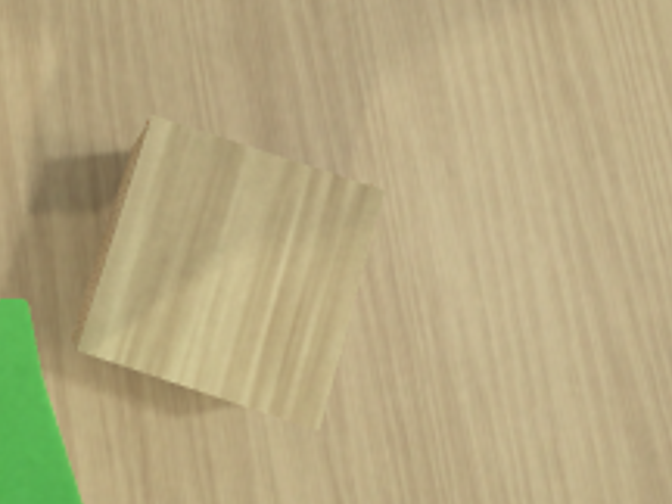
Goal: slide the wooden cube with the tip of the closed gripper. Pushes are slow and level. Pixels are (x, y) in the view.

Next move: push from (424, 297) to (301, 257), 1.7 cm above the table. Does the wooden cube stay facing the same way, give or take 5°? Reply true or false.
false
